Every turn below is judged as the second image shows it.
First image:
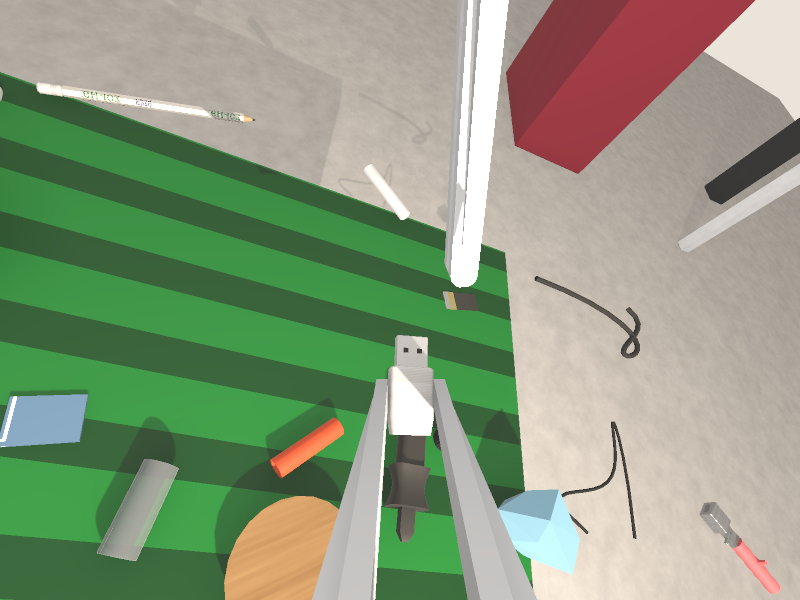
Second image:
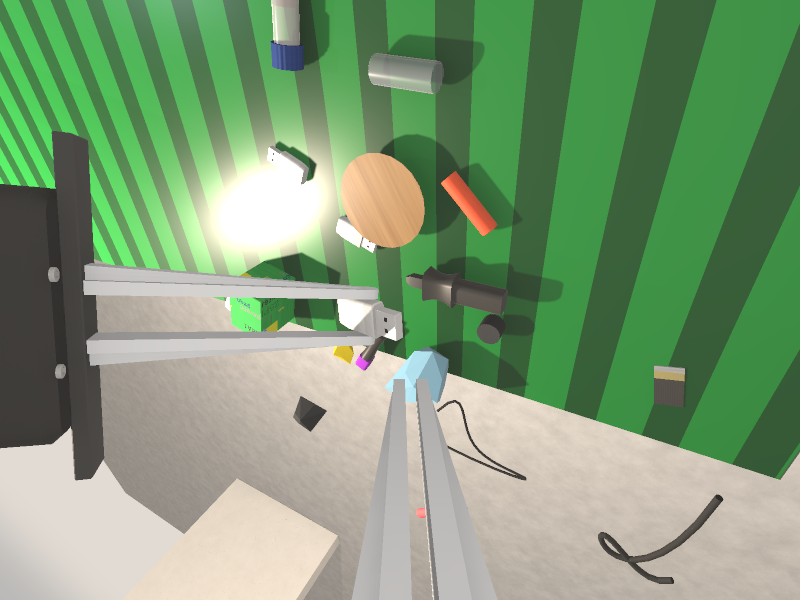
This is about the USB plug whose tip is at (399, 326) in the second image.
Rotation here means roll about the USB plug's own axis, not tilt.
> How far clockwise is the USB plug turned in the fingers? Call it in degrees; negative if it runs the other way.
-13

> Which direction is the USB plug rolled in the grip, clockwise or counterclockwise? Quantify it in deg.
13° counterclockwise
